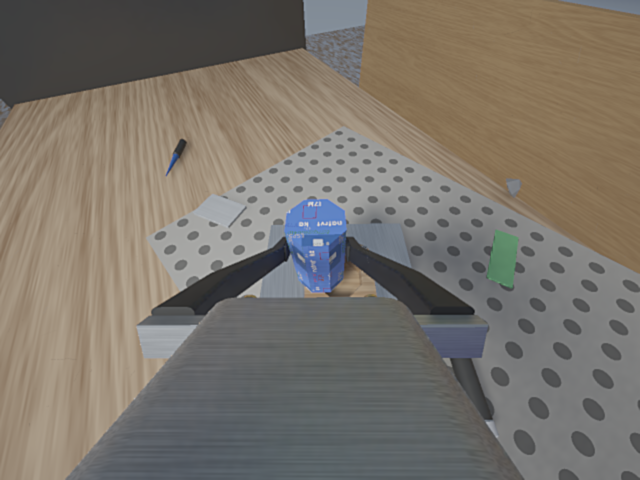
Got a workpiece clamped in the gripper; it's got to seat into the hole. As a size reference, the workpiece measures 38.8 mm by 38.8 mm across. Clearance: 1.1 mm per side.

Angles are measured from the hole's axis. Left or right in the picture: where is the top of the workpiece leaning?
Left
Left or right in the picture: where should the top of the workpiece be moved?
Right
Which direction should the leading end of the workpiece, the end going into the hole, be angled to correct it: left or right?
left
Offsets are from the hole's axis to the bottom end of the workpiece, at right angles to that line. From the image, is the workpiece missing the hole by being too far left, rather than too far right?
Yes
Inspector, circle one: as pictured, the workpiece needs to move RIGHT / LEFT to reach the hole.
Right
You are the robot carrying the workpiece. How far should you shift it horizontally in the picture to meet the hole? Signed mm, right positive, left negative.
+16 mm
